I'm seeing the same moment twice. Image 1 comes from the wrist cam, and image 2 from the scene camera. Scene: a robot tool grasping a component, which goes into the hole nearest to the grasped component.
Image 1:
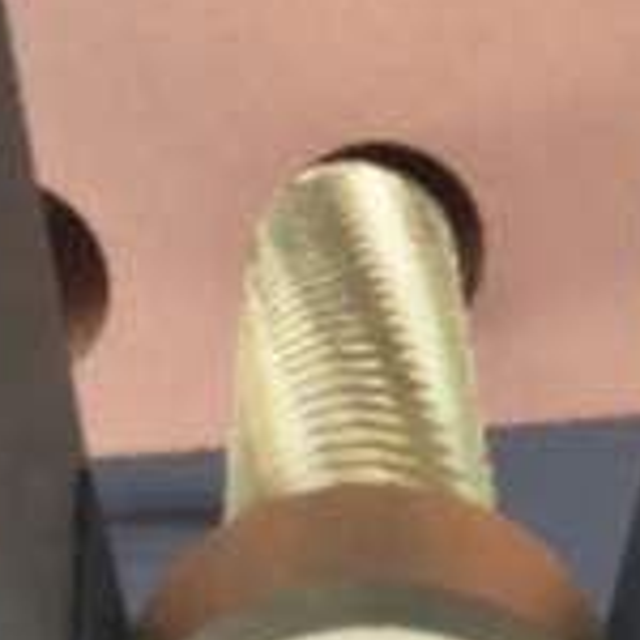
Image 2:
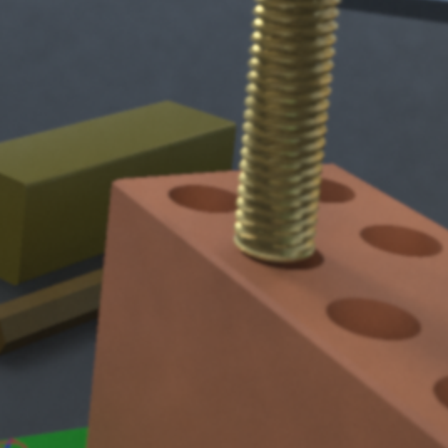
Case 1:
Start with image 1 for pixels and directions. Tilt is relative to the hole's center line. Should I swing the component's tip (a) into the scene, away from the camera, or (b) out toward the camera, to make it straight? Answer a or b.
a

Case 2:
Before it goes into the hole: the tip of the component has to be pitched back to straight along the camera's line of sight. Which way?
Away from the lens

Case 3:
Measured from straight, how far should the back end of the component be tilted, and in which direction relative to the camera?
2°, toward the camera

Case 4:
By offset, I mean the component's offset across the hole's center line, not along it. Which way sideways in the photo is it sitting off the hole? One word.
left

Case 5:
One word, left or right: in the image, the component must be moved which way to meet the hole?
right

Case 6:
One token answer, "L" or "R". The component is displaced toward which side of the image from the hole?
L

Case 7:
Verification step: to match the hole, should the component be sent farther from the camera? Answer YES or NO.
NO
